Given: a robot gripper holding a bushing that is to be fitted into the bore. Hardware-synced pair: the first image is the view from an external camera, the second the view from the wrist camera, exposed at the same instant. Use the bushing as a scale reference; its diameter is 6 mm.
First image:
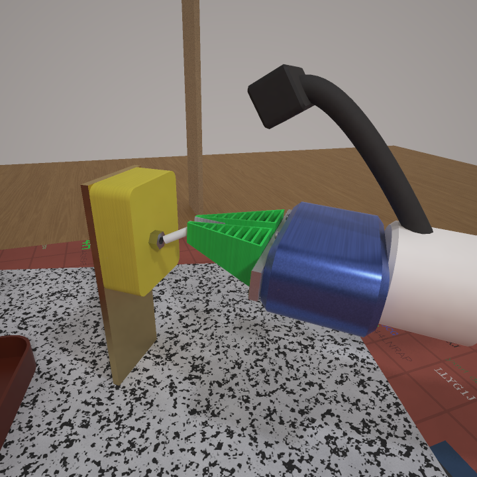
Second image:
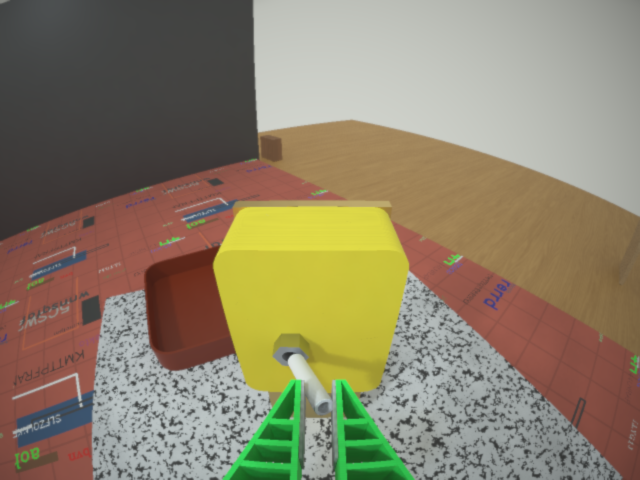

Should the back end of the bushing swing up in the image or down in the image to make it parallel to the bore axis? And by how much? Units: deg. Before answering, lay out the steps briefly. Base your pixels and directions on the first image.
Tip at (164,239)
10 mm back along its center line: (177,234)
If it were straight, that would be at (177,242)
The difference has a component of 7.0 px up in the image
At about 1.4 px/mm, that's 7.0 / 1.4 = 5.0 mm
Its back end leans asin(5.0 / 10) = 30° that way, so its tip points down in the image
Final answer: down, 30 degrees
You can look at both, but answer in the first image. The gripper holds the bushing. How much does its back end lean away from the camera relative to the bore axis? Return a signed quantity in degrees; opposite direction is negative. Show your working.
Tip at (164,239)
10 mm back along its center line: (177,234)
If it were straight, that would be at (177,242)
The difference has a component of 0.7 px away from the camera
At about 0.61 px/mm, that's 0.7 / 0.61 = 1.1 mm
Its back end leans asin(1.1 / 10) = 6° that way, so its tip points toward the camera
Final answer: 6
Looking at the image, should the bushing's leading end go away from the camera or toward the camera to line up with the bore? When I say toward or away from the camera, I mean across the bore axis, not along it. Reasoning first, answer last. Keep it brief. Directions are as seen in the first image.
The first image: tip at (164,239), bore at (161,240)
The second image: tip at (296,361), bore at (290,356)
Let g be the gap along the axis, d the offset away from the first image's camera, and s the offset downward in the first image
s ≈ -0.8 mm
In the first image it looks 2.4 mm out along the axis: 0.88 g + 0.47 d = 2.4
In the second image it looks 2.1 mm across the axis (right is positive): 0.93 d - 0.37 s = 2.1
Solving: g = 1.7 mm, d = 1.9 mm
Final answer: toward
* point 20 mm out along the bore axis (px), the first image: (186,244)
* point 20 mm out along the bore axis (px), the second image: (286,404)
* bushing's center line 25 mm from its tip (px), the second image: (319,399)
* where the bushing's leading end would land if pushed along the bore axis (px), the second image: (296,357)
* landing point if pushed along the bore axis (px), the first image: (162,239)
